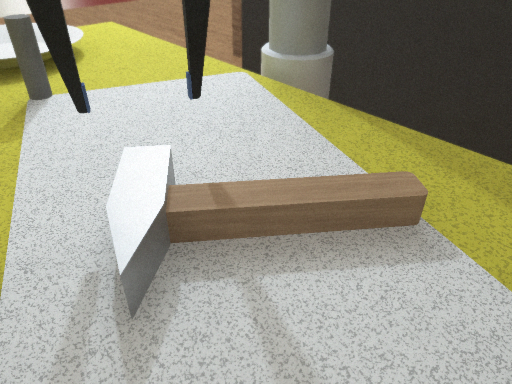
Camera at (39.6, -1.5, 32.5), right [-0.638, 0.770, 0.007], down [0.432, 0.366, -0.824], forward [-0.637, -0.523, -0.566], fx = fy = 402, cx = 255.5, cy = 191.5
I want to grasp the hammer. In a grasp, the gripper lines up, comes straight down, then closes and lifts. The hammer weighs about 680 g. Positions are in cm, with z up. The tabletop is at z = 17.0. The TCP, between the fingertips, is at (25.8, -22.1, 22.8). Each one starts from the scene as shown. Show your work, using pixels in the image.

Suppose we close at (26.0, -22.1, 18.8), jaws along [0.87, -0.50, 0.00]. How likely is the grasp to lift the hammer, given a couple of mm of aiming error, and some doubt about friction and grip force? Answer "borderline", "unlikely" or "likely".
Open fingertips: (101, 168) and (191, 153)
Their height above the table: 1.8 cm
Way in: clear.
The fingers overlap it by 1.1 cm from their tips.
They meet a corner or a slope.
That's too steep for friction to hold.
Answer: unlikely

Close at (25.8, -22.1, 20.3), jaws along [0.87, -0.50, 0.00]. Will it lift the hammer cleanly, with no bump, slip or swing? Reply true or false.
Open fingertips: (99, 147) and (192, 133)
Their height above the table: 3.3 cm
Way in: clear.
Between the pads: nothing. They close 0.3 cm short of it.
Answer: false
